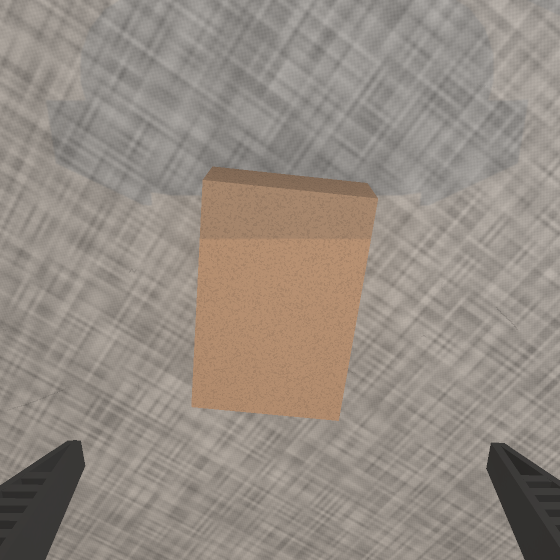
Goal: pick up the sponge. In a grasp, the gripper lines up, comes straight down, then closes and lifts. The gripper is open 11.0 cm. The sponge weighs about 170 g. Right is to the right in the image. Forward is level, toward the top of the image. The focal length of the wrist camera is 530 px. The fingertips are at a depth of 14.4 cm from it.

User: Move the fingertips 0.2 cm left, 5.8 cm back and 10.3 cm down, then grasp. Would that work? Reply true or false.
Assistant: false

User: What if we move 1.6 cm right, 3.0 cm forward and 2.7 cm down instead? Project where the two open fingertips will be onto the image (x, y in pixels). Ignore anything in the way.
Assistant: [154, 312] and [525, 313]

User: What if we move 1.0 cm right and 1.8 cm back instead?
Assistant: [125, 504] and [513, 506]

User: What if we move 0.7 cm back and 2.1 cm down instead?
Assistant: [109, 425] and [461, 427]

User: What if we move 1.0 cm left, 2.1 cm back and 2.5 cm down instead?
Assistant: [89, 451] and [421, 453]
